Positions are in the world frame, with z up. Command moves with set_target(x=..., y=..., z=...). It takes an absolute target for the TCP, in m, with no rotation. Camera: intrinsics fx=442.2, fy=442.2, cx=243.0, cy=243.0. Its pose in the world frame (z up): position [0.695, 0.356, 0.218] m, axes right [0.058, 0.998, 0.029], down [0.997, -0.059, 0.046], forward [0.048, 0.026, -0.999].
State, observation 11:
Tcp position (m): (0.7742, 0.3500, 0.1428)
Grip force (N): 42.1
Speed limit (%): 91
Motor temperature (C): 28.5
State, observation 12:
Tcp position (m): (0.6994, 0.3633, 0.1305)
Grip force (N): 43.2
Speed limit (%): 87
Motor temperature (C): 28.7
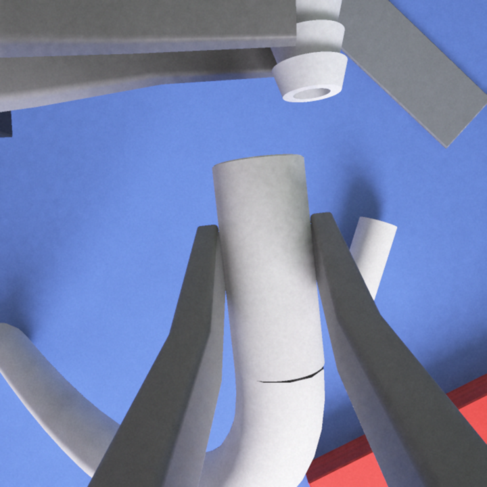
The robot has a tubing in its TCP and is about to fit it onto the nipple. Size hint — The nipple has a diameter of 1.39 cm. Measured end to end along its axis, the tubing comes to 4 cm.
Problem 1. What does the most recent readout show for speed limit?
87%
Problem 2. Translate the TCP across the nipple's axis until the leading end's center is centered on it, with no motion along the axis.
set_target(x=0.6988, y=0.3745, z=0.1330)
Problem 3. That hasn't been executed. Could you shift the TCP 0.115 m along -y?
set_target(x=0.6994, y=0.2483, z=0.1305)
